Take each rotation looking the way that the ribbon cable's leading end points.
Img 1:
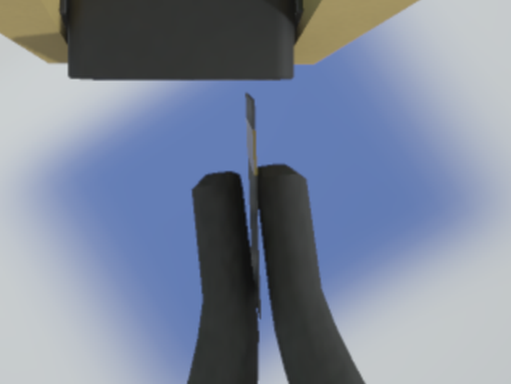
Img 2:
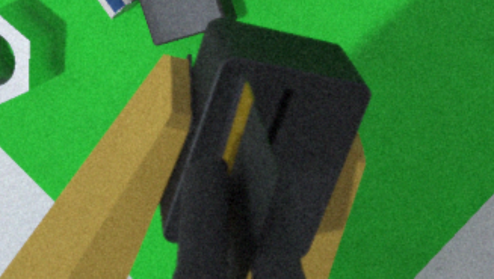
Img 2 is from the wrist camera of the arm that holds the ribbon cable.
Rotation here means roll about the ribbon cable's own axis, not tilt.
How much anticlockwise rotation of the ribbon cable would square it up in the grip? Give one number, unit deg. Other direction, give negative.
15
